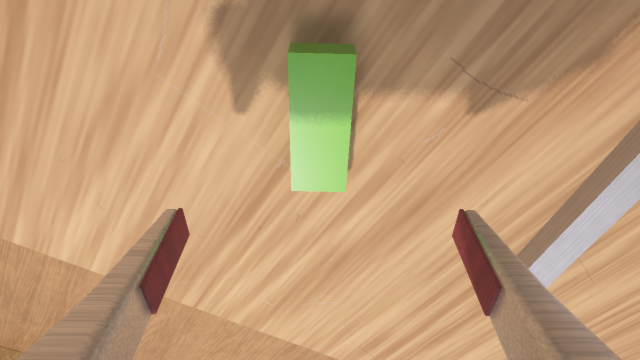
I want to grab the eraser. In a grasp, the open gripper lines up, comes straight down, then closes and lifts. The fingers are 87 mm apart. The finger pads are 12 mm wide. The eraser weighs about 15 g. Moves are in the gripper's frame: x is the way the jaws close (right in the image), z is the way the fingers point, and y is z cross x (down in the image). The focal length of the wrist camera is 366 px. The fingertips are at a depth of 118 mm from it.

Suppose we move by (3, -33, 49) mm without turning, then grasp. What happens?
It's held firmly, and lifts cleanly.

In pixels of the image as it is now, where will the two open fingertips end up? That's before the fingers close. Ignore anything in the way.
(214, 71) and (442, 71)

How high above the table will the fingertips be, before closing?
4 mm

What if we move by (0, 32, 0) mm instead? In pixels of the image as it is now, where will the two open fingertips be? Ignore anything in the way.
(204, 286) and (436, 287)

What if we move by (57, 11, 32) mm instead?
(354, 190) and (566, 191)

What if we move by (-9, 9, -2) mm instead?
(163, 243) and (424, 244)
